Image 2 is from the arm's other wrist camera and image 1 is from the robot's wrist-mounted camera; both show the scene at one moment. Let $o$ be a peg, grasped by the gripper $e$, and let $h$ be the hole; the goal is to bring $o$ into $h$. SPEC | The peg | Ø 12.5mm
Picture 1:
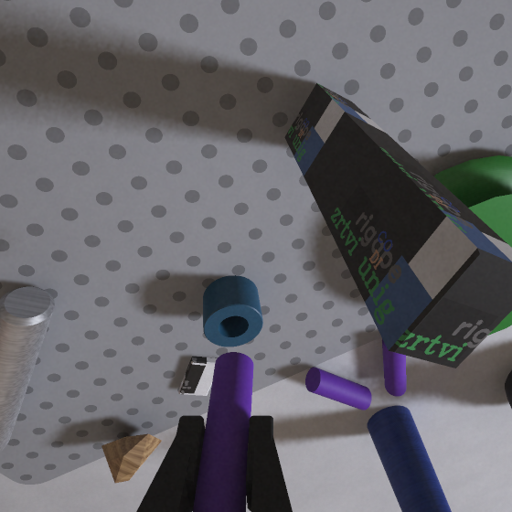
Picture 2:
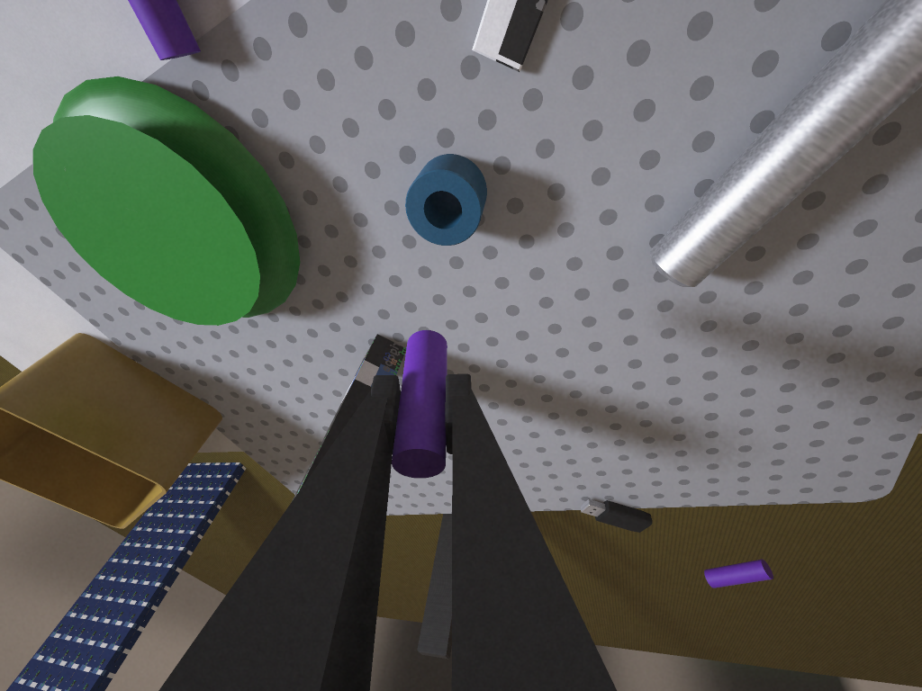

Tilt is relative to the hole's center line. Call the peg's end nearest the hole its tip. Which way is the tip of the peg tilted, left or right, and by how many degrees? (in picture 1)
Right, 10 degrees
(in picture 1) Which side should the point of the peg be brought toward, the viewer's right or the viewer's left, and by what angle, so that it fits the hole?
The viewer's left, 10°
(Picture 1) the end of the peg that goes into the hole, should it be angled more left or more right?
left
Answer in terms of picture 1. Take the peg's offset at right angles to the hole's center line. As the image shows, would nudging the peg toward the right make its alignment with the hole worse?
No
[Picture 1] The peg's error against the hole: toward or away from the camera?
Toward
